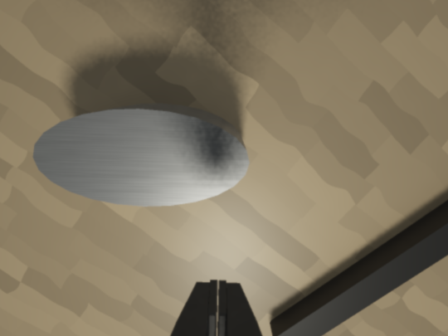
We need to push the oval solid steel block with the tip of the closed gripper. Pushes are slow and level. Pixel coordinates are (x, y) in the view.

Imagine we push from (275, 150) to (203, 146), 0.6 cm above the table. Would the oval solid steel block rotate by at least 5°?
No.
